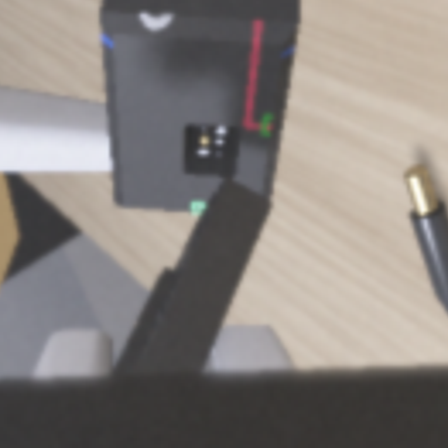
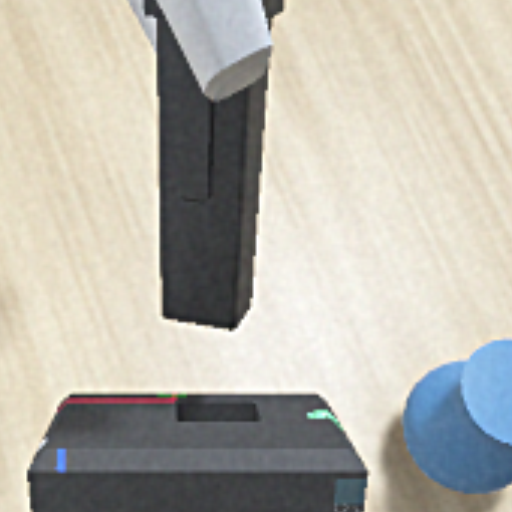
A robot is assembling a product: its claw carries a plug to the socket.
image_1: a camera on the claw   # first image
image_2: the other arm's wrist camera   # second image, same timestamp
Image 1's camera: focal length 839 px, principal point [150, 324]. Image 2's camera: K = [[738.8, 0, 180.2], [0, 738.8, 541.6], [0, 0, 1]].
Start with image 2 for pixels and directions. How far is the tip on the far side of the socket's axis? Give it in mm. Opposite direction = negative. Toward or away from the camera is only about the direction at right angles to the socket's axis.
3.6

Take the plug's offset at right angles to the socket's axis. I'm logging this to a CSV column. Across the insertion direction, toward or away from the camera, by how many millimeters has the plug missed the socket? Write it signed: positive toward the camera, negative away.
-3.6

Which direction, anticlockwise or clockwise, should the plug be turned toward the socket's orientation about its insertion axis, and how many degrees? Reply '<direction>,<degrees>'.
anticlockwise,20

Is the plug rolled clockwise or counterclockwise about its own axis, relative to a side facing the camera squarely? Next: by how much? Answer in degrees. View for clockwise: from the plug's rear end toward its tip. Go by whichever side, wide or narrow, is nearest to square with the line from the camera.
Clockwise, 18 degrees

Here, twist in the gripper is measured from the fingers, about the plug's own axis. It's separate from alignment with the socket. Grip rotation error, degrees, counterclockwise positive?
-20°

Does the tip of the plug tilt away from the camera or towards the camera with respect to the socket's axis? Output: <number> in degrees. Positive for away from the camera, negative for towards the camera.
16

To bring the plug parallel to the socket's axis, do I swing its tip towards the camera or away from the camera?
Towards

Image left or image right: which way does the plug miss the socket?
Image left
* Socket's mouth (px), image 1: [211, 151]
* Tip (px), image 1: [236, 206]
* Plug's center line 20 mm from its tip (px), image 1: [176, 340]
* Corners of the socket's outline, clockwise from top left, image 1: [183, 123], [241, 127], [236, 178], [182, 174]
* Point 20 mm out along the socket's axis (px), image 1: [198, 279]
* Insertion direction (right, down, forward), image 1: [0.11, -0.84, 0.54]
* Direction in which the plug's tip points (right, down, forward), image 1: [0.37, -0.79, 0.49]
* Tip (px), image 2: [206, 312]
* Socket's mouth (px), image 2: [217, 411]
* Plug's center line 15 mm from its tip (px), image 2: [211, 162]
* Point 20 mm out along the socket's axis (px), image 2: [222, 212]
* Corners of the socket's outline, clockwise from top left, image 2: [176, 402], [255, 402], [261, 422], [176, 422]
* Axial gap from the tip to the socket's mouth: 9.9 mm
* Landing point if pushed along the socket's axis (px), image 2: [205, 401]
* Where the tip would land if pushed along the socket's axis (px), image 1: [240, 146]

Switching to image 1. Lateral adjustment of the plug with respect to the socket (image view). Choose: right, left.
Left
